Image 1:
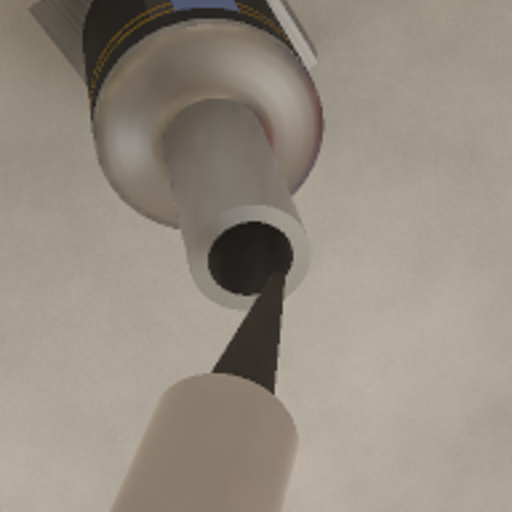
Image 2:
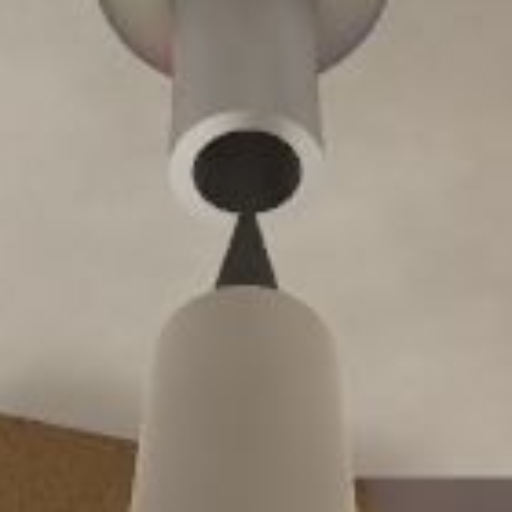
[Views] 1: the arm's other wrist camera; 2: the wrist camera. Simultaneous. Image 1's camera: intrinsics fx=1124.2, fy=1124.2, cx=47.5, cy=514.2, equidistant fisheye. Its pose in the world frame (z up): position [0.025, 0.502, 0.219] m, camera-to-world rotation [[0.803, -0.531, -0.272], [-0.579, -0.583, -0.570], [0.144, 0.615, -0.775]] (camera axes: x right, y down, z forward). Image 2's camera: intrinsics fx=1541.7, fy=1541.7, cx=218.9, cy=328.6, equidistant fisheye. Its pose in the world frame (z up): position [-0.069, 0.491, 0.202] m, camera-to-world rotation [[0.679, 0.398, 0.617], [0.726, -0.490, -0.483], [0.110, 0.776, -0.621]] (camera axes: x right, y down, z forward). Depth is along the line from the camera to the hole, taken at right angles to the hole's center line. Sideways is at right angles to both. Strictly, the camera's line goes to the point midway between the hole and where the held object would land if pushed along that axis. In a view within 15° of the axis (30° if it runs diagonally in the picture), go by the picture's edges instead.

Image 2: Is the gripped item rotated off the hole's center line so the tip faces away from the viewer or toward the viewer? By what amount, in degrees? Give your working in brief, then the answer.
If it were straight, the gripped item would be seen about 40° from end-on
It's seen about 21° from end-on
Its tail end leans 40 - 21 = 19° toward the viewer, so its tip points away from the viewer
Answer: 19° away

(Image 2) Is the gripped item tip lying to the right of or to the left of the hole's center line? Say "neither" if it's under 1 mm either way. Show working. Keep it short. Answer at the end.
Tip at (247, 218), hole at (247, 172)
Gap along the axis ≈ 3.7 mm
Pushed straight in, it lands at (246, 196)
Its miss has a component of 0.7 px to the left
Scale that way ≈ 9.56 px/mm
Offset = 0.7 / 9.56 = 0.1 mm
Answer: neither

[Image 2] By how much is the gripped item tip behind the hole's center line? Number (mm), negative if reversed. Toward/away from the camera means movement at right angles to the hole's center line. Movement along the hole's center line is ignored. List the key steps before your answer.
Image 2: tip at (247, 218), hole at (247, 172)
Image 1: tip at (278, 277), hole at (250, 259)
Let g be the gap along the axis, d the offset away from image 2's camera, and s the offset to the right in image 2
s ≈ -0.1 mm
In image 2 it looks 4.7 mm out along the axis: 0.63 g + 0.78 d = 4.7
In image 1 it looks 2.8 mm across the axis (right is positive): 0.89 d + 0.46 s = 2.8
Solving: g = 3.5 mm, d = 3.2 mm
Answer: +3.2

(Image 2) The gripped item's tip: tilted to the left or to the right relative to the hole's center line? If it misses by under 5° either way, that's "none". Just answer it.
none
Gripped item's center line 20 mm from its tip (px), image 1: (251, 358)
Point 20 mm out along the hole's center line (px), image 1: (277, 346)
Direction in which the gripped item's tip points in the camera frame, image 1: [0.32, -0.64, 0.70]
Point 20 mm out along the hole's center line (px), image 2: (249, 305)
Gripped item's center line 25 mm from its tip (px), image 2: (246, 319)
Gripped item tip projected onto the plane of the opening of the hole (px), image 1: (273, 262)

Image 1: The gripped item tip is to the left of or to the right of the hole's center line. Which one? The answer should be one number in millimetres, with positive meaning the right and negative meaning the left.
+2.7
